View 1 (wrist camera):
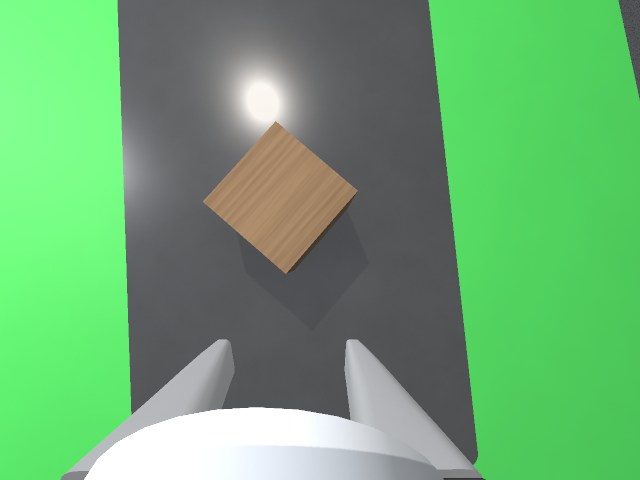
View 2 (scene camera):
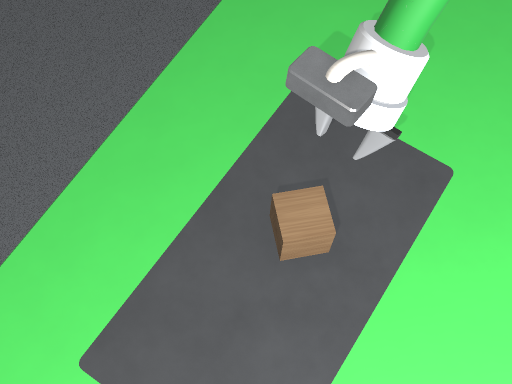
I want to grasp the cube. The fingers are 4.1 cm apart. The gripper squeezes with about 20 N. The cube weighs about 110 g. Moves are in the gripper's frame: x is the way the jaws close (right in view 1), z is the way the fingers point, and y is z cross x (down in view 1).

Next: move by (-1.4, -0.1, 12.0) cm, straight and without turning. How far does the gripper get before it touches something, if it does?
About 8.4 cm
